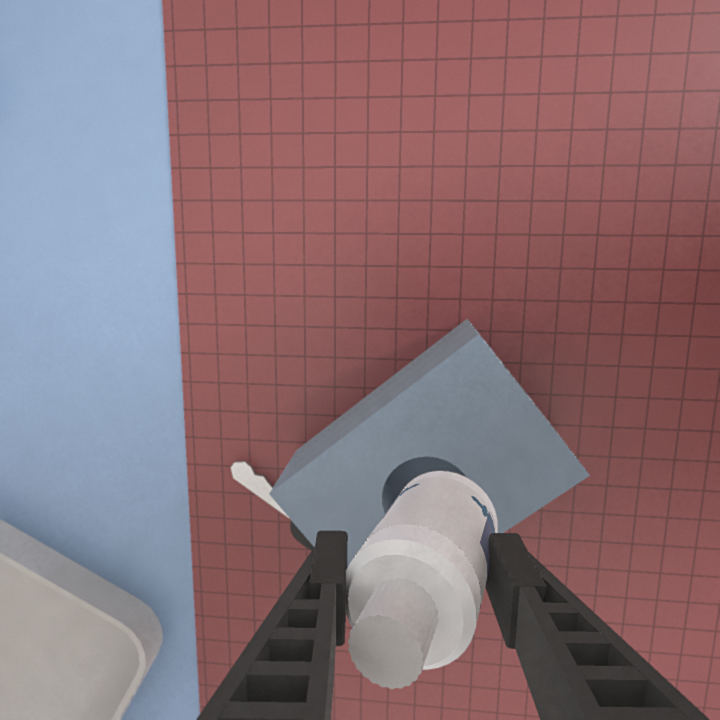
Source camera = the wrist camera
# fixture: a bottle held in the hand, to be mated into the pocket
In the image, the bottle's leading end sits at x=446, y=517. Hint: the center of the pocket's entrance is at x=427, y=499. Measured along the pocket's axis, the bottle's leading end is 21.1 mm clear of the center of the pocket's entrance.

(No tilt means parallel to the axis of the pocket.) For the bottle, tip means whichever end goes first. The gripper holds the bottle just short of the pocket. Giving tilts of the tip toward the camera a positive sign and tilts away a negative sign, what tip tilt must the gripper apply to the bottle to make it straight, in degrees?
+4°

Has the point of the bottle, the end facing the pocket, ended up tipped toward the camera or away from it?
Away from it

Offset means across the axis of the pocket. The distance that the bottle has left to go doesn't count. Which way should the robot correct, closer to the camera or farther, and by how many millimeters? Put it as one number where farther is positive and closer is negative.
+5 mm

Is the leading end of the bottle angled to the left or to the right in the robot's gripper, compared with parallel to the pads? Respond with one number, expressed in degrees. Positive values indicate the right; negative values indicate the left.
19

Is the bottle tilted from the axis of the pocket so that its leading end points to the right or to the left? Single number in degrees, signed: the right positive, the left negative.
13

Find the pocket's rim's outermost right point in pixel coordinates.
x=473, y=498

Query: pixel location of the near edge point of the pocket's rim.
x=424, y=456

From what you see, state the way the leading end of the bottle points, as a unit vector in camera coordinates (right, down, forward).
[0.33, -0.14, 0.93]

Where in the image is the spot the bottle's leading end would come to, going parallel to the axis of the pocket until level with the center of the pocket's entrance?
x=443, y=483

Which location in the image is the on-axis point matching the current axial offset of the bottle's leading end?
x=428, y=535
